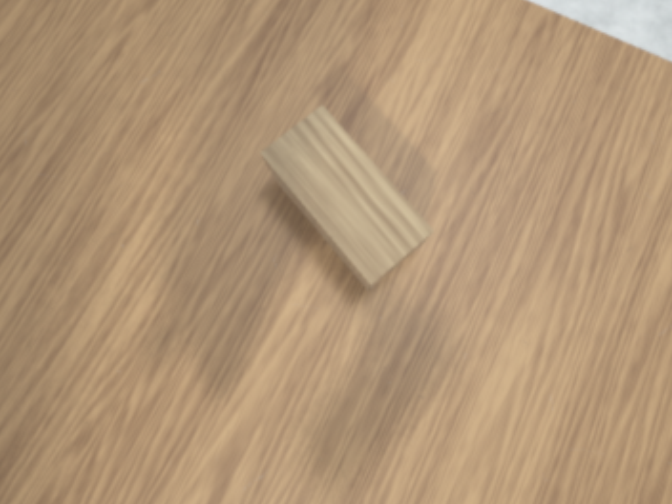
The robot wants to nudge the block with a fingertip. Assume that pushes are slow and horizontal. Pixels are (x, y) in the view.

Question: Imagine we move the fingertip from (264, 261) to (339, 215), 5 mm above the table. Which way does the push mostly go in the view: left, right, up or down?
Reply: right

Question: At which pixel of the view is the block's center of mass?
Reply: (346, 202)

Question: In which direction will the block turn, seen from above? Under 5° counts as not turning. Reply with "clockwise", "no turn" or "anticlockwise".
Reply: no turn
